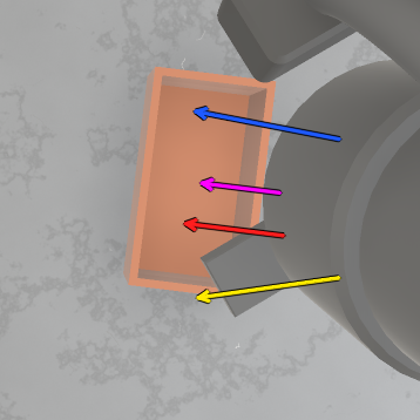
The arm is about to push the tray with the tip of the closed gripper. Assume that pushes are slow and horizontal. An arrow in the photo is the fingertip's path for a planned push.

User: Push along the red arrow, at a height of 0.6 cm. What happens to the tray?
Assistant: It slides, and turns clockwise by about 35° (seen from above).
